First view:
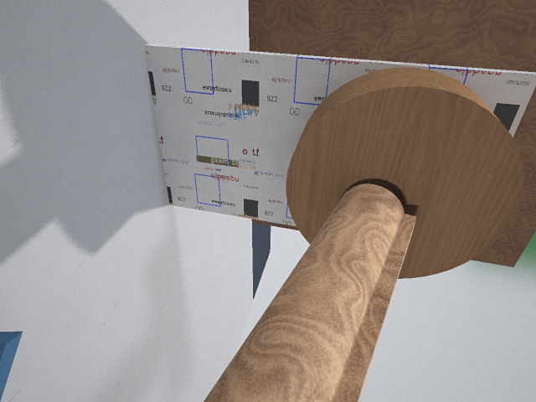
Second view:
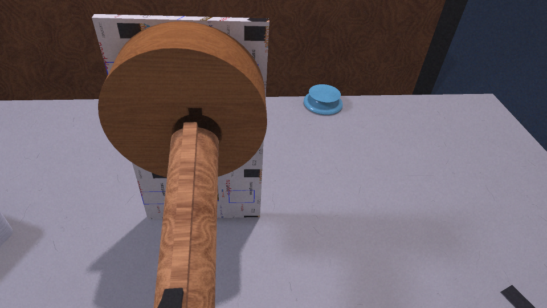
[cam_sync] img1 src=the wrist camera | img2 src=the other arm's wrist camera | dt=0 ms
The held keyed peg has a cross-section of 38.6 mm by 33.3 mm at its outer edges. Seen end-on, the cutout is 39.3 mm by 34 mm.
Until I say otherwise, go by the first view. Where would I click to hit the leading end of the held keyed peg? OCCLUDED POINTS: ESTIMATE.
(371, 211)
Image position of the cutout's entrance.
(372, 207)
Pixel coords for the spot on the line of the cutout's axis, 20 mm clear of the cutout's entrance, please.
(372, 229)
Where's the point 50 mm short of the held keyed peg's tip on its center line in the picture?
(340, 271)
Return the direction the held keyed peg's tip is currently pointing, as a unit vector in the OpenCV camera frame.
[0.48, -0.48, 0.73]
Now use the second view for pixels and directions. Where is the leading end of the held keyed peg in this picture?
(195, 140)
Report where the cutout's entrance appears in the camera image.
(197, 134)
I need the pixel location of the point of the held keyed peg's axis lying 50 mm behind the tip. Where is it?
(191, 204)
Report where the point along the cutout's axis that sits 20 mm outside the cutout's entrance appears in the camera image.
(194, 152)
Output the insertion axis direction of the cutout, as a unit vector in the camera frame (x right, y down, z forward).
[-0.07, -0.68, 0.73]
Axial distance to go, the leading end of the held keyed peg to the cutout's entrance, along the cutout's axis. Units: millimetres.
6 mm
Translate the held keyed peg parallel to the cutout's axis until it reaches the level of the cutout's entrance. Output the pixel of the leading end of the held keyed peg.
(195, 134)
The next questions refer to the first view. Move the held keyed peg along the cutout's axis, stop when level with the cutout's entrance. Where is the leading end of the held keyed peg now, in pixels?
(371, 205)
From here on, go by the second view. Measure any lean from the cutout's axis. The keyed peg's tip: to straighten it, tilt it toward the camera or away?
Away, by 14°.
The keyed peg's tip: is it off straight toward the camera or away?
Toward, by 14°.
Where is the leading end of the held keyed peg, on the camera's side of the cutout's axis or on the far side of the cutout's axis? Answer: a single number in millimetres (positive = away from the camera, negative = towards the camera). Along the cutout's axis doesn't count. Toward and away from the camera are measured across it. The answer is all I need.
1
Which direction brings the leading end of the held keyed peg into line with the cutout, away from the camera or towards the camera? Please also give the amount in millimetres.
Towards, 1 mm
